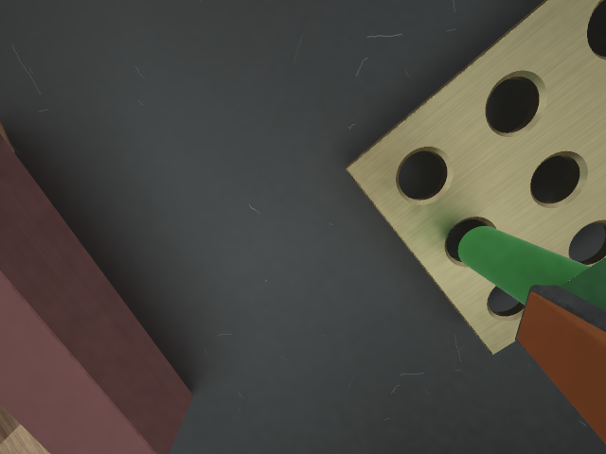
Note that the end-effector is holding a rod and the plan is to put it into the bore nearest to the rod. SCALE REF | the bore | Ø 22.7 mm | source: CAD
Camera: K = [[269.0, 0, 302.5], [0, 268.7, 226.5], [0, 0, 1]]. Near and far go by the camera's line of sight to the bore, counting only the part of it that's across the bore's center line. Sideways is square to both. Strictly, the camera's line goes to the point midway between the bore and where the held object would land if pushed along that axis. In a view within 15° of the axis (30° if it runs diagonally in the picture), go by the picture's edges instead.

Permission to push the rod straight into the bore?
Yes. It's lined up and straight, so slide it straight in.
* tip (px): (480, 247)
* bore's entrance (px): (471, 242)
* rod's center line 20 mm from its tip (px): (513, 265)
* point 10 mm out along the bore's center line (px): (485, 249)
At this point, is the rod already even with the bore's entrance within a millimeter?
no
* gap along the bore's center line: 6.6 mm
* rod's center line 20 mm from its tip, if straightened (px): (512, 265)
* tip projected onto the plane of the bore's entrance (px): (471, 242)
